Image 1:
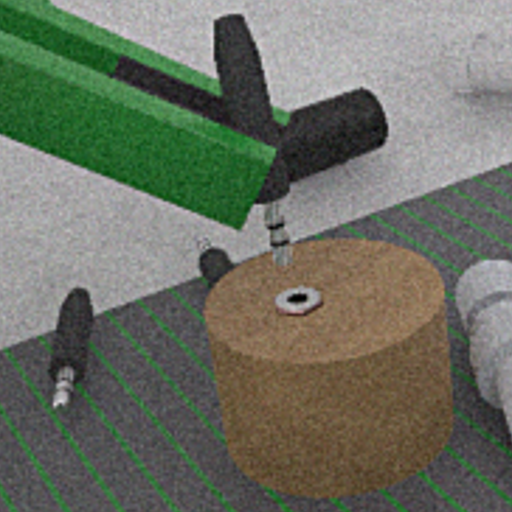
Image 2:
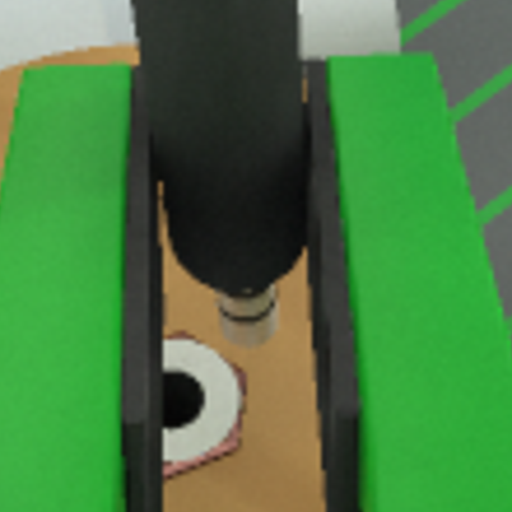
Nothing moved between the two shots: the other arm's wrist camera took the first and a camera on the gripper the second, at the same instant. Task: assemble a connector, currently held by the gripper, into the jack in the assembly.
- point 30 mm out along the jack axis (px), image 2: [152, 152]
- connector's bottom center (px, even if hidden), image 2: [249, 323]
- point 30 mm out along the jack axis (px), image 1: [278, 156]
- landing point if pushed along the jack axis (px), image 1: [291, 312]
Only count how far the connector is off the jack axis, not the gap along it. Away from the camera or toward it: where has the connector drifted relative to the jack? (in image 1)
Toward it
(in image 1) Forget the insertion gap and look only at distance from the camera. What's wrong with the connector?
Too close to the camera.
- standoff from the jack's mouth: 10.8 mm
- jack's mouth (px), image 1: [297, 298]
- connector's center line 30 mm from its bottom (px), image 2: [224, 93]
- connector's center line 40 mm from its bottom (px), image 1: [237, 58]
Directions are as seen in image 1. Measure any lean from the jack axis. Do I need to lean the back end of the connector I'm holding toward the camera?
Yes.
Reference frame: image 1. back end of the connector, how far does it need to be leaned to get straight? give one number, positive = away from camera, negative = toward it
-3°
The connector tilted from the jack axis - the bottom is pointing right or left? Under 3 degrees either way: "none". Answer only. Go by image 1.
right
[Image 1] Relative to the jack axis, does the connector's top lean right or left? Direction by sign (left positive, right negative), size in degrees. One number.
+5
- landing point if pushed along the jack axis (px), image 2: [251, 404]
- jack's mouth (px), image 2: [172, 399]
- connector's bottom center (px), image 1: [284, 262]
